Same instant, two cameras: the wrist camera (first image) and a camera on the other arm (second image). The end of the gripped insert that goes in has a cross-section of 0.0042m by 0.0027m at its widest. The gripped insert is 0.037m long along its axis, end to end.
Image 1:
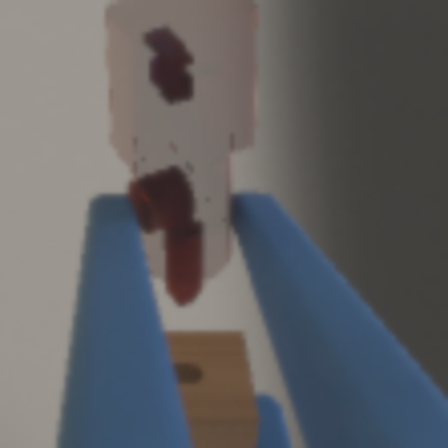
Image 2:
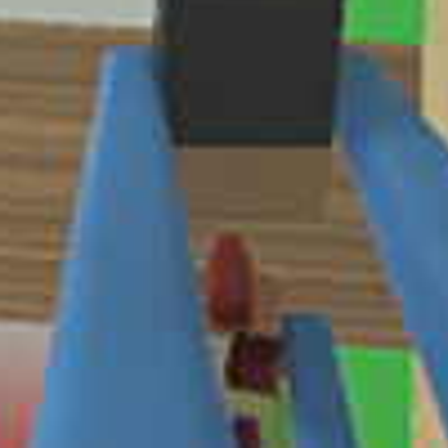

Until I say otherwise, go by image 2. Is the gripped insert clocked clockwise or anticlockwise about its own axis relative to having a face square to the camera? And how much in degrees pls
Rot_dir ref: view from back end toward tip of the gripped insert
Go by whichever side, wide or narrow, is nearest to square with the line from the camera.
Hard to tell from this view: probably between 8° anticlockwise and 44° anticlockwise. A closer look or another angle would help.
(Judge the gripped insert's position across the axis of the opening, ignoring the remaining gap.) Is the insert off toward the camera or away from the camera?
away from the camera
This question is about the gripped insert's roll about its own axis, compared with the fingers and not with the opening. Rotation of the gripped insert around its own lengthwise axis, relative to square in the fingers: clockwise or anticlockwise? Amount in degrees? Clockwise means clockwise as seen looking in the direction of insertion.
Hard to tell from this view: somewhere between 5° clockwise and 28° anticlockwise. I'd look again from closer, or from another side.
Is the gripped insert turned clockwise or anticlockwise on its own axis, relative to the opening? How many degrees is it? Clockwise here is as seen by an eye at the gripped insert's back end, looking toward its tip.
Unclear from this view: somewhere between 10° anticlockwise and 43° anticlockwise. I'd look again from closer, or from another side.
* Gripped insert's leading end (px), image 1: (185, 300)
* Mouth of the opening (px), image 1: (182, 373)
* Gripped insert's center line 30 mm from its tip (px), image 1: (182, 67)
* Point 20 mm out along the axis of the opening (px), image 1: (193, 227)
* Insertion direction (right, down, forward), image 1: [-0.01, 0.84, 0.54]
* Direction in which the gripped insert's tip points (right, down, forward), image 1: [0.06, 0.82, 0.57]
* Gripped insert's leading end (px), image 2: (228, 236)
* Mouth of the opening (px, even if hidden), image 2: (234, 174)
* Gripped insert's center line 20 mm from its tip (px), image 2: (233, 400)
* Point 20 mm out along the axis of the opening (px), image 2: (224, 340)
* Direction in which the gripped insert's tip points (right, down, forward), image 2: [-0.07, -0.90, -0.43]
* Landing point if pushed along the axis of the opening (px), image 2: (233, 162)
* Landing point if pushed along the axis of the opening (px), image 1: (180, 362)
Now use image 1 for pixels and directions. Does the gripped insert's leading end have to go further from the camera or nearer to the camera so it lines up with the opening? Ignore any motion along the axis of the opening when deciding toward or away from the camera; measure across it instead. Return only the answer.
Nearer
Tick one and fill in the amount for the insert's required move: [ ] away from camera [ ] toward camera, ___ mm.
Toward camera, 1.7 mm
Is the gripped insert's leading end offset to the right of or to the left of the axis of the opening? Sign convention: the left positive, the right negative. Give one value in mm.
0.3
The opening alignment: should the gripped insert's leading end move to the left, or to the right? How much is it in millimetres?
Right, 0.3 mm
